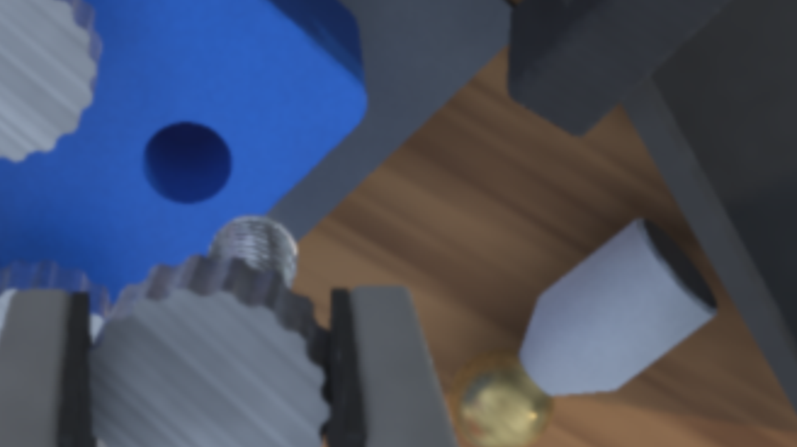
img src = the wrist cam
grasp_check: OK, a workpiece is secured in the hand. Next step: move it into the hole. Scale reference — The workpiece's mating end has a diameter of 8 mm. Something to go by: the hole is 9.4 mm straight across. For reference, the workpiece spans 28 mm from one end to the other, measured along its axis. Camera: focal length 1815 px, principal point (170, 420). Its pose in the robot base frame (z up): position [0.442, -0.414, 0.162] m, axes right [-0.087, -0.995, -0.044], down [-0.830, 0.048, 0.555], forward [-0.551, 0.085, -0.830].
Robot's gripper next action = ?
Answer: Tilt the workpiece's rear end 7.9 degrees right and 3.7 degrees to the far side, pivoting on its tip. Move the workpiece 6.9 mm left and 4.7 mm to the far side. Then guide it straight in.

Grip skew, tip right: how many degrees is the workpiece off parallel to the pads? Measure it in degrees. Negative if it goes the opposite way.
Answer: 9.5

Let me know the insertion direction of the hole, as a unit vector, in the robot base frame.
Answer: [0.00, 0.00, -1.00]

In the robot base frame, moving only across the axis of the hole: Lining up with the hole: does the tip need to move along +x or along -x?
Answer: -x

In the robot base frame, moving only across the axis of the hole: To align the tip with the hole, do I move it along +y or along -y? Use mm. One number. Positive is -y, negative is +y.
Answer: -7.4

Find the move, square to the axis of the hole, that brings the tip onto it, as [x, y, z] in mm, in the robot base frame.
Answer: [-3.9, 7.4, 0.0]
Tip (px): (254, 253)
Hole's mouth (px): (187, 163)
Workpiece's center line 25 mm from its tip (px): (209, 386)
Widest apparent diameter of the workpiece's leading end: 86 px
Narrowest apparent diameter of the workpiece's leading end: 77 px
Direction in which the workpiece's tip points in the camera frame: [0.18, -0.49, 0.85]
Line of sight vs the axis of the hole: 25.8 degrees
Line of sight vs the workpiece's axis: 25.6 degrees
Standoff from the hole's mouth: 27.6 mm
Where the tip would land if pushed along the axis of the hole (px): (256, 124)
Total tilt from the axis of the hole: 8.8 degrees
